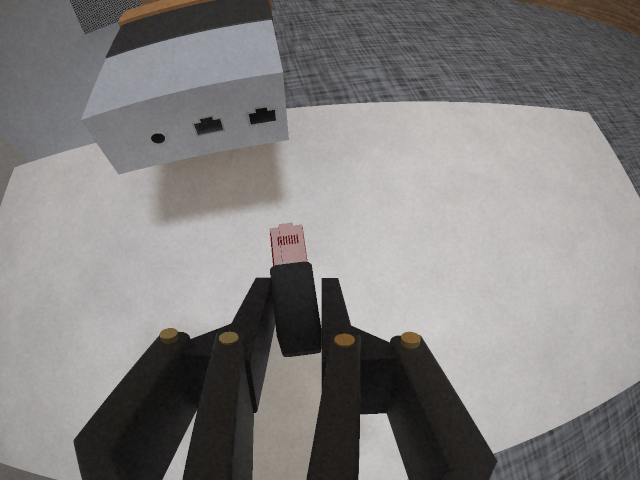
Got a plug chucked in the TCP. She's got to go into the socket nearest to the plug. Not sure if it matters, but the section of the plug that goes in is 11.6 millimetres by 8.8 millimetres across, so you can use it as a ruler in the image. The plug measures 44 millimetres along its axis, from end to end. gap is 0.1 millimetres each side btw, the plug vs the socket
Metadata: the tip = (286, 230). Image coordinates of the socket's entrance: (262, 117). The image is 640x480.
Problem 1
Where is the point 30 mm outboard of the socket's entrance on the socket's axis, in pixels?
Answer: (269, 166)

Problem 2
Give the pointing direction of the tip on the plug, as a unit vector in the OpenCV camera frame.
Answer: [-0.14, -0.89, 0.43]

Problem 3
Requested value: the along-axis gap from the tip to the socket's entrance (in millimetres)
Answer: 59

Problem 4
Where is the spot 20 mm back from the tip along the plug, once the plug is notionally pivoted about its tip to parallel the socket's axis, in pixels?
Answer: (295, 282)

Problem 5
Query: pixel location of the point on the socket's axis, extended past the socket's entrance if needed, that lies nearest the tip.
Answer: (278, 230)

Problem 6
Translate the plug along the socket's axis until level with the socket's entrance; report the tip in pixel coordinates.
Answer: (268, 117)

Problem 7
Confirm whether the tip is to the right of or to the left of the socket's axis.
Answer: right

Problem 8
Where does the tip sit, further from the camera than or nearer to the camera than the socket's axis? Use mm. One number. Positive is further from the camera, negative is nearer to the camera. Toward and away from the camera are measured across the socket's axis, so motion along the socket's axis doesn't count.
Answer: 1

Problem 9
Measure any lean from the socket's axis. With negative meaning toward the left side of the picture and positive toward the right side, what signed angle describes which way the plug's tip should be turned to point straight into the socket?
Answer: -3°

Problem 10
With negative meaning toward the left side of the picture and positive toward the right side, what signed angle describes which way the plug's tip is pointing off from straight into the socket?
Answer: +3°
